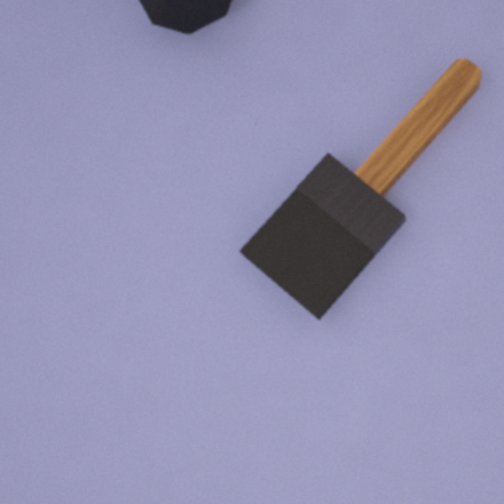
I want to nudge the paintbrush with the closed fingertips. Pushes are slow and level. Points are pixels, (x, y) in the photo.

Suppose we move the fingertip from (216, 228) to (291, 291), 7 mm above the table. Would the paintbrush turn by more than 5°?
Yes.
